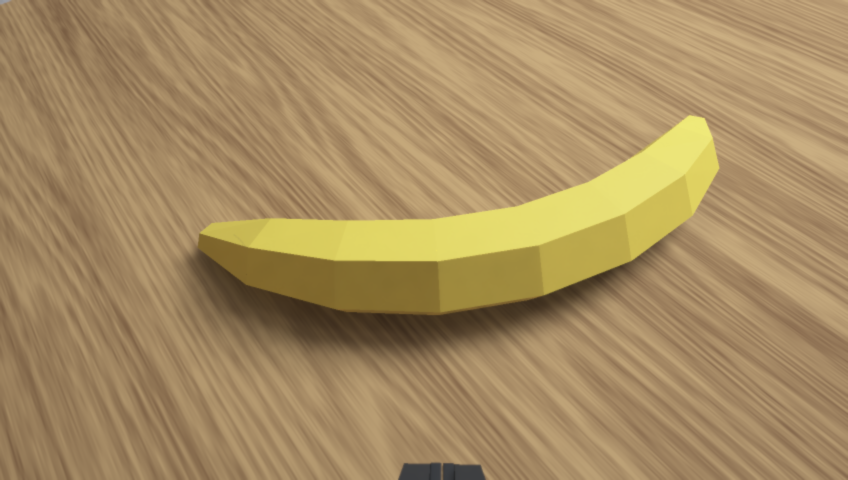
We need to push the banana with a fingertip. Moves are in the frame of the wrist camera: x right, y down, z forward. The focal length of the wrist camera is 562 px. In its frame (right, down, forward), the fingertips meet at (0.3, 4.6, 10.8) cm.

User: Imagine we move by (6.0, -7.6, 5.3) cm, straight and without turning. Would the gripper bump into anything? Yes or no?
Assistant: Yes

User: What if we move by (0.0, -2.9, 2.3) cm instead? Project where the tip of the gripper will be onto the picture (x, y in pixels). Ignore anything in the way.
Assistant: (438, 310)

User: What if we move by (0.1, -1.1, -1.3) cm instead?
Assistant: (448, 446)
